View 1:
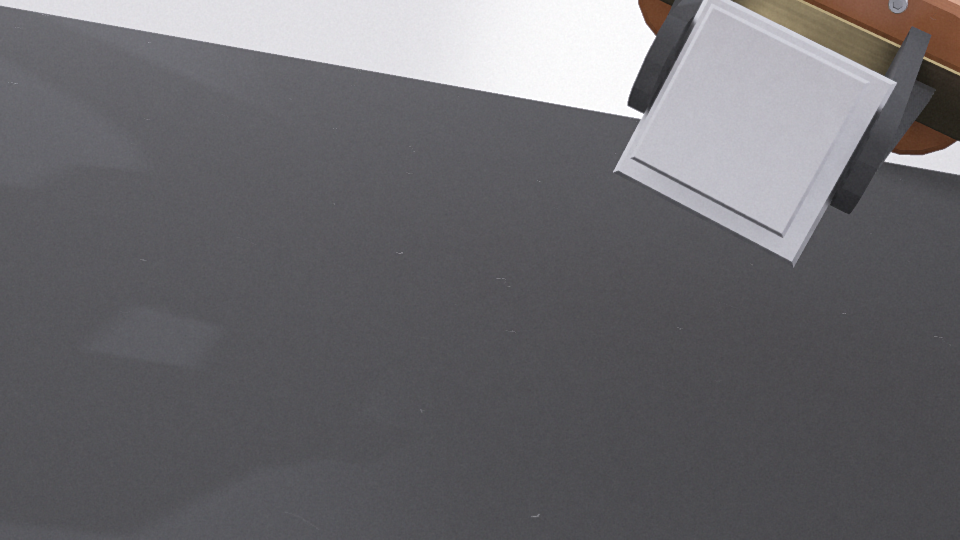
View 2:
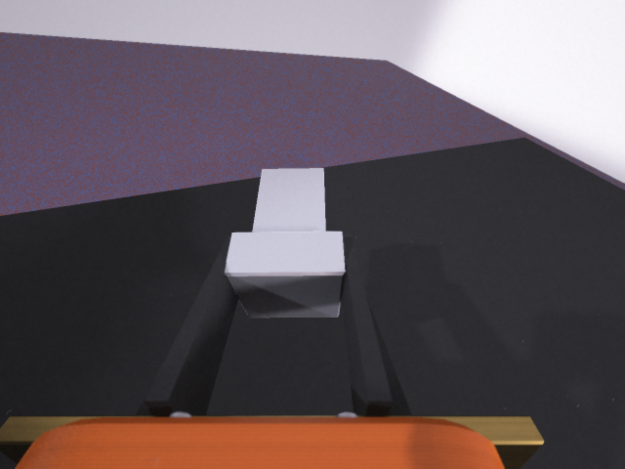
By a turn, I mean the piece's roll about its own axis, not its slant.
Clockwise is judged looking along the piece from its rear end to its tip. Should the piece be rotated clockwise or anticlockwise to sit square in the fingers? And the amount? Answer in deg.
clockwise, 1 degree
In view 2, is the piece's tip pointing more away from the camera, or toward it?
away
